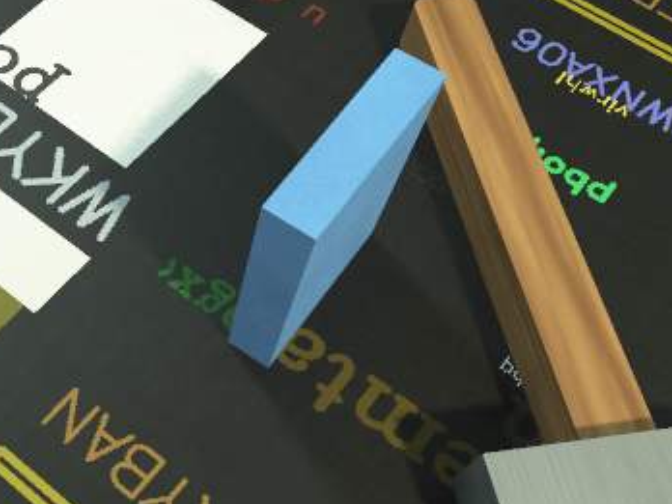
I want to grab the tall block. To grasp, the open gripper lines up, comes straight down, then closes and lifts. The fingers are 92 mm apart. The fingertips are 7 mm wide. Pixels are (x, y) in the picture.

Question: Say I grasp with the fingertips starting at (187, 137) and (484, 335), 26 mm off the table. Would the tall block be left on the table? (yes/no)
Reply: no
